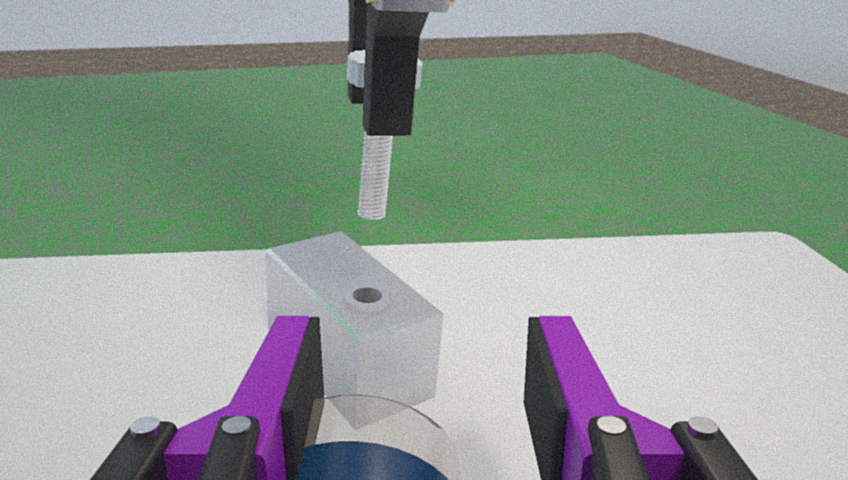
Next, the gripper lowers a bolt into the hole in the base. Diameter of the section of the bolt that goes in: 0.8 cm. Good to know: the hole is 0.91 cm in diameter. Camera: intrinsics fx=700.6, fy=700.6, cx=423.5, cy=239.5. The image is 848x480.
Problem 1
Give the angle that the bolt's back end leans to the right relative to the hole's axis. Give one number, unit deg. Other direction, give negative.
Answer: 2
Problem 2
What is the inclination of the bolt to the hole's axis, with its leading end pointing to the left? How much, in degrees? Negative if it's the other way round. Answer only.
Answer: 2
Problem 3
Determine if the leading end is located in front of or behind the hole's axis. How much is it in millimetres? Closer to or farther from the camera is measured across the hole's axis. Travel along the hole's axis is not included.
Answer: 0.3 mm behind
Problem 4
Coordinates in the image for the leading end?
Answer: x=371, y=214
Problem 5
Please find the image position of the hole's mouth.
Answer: x=367, y=295
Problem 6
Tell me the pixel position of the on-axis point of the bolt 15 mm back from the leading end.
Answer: x=375, y=165
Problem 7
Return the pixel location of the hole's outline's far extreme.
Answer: x=367, y=287
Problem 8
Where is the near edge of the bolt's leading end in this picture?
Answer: x=371, y=220
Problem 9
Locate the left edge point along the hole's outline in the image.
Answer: x=352, y=294
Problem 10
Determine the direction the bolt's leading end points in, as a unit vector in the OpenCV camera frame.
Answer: [-0.12, 0.89, 0.45]
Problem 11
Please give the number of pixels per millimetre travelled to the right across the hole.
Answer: 3.3
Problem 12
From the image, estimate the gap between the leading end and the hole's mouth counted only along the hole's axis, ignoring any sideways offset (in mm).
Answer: 26.9
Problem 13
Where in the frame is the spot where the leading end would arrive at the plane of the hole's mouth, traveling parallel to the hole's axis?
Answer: x=368, y=294
